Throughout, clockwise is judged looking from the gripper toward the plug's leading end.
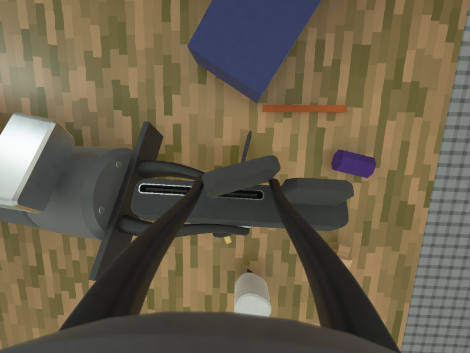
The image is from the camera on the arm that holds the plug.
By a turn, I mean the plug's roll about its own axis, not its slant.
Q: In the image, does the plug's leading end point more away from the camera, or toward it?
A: Away

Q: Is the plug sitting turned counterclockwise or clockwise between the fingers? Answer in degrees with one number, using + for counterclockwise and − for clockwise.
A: 20

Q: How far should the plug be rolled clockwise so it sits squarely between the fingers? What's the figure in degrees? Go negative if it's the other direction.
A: 20
